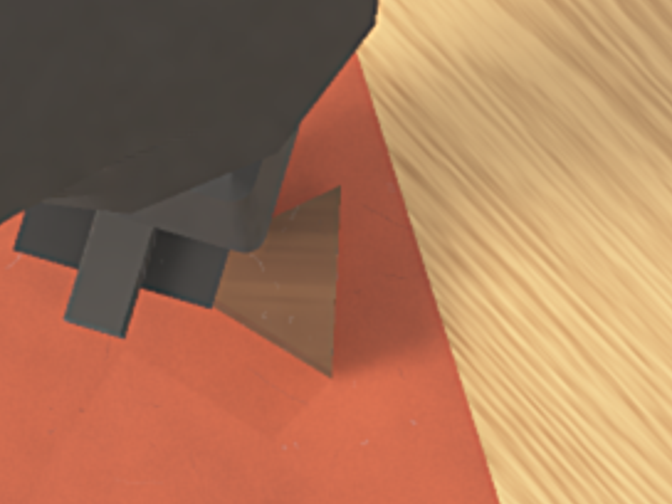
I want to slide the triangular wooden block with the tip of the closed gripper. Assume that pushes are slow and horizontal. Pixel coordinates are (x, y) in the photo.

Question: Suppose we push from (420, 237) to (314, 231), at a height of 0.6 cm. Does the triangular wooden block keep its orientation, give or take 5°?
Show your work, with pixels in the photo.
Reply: In the photo, it goes mostly left.
The center of mass is at (280, 281). Projected to the push's height, it's at (281, 285).
The push's line passes above the center of mass.
Pushing left, above the center of mass, turns it counterclockwise.
Answer: No.
